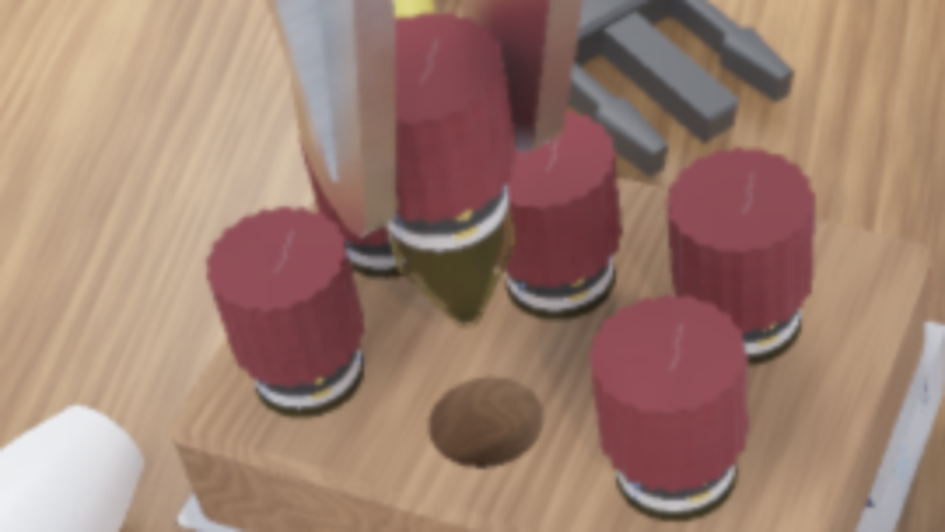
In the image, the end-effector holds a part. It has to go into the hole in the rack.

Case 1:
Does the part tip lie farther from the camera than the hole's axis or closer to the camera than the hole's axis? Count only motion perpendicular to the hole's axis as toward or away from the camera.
Farther
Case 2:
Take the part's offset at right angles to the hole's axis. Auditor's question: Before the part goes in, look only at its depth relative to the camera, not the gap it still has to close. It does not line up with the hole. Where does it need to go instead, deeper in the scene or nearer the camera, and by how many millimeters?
Nearer the camera, 2 mm
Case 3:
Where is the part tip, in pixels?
[467, 317]
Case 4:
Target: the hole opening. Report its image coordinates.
[485, 421]
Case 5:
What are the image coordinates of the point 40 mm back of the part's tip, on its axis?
[419, 67]
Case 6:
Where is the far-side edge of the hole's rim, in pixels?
[477, 378]
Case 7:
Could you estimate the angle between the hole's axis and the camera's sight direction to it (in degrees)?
39 degrees
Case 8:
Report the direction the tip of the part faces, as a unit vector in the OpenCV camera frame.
[0.15, 0.64, 0.75]
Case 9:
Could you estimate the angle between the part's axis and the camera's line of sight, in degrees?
42 degrees
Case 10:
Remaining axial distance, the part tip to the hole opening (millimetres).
17 mm
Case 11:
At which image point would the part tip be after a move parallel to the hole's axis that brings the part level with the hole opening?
[484, 406]
